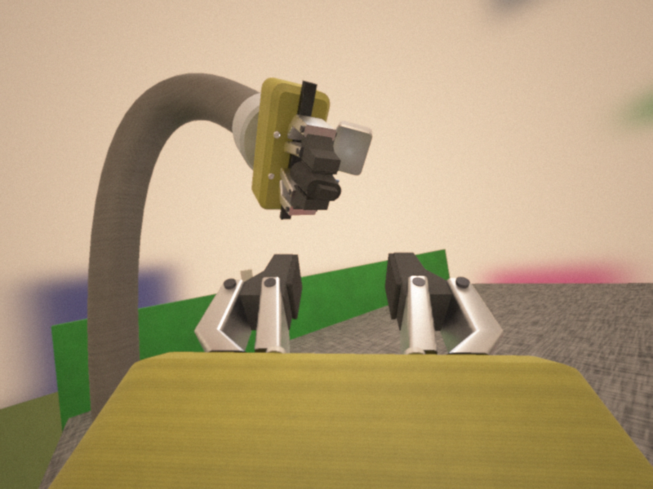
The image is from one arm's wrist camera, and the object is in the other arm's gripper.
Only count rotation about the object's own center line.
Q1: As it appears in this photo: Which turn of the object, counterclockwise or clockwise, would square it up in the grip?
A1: counterclockwise
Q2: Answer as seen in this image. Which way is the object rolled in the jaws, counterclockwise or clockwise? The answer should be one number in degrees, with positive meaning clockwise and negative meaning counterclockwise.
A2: 6
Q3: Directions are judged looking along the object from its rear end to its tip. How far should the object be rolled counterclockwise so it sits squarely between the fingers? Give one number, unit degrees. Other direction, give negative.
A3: -6
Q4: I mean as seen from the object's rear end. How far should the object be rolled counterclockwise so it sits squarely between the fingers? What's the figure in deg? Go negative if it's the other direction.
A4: -6
